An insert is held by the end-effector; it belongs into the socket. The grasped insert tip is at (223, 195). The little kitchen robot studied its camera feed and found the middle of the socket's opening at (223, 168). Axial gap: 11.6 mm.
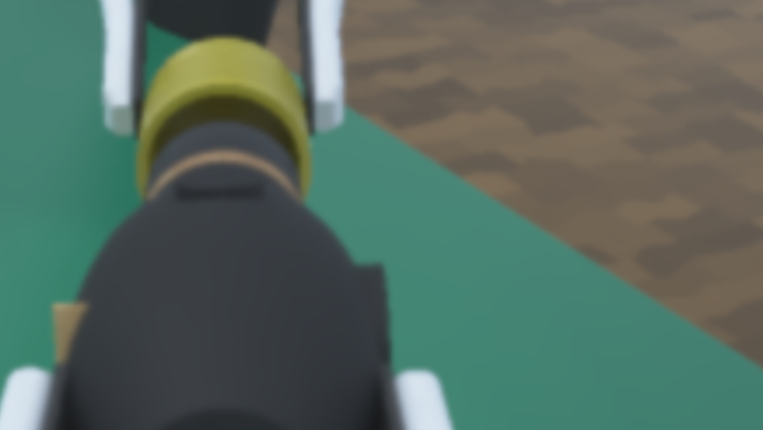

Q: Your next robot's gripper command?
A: It's lined up and straight, so push it straight in.
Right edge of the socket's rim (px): (301, 169)
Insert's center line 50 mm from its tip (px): (223, 354)
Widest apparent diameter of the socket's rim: 155 px
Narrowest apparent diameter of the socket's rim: 147 px
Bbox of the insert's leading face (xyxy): [150, 124, 297, 264]
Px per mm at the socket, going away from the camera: 7.6
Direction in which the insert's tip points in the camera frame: [0.02, -0.28, 0.96]
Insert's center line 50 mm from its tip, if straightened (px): (222, 355)
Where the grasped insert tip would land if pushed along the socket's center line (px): (223, 167)
